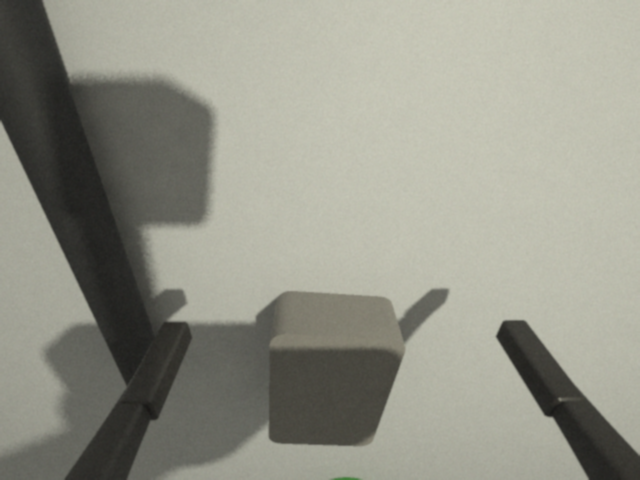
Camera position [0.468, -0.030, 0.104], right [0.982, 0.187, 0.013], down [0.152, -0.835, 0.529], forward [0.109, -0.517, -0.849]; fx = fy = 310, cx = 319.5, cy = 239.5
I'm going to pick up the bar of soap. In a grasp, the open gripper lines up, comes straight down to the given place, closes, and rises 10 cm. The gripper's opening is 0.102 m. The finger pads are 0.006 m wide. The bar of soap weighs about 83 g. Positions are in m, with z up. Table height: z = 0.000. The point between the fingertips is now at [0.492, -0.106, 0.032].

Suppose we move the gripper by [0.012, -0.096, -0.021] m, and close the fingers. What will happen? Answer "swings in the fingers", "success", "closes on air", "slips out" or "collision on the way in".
slips out
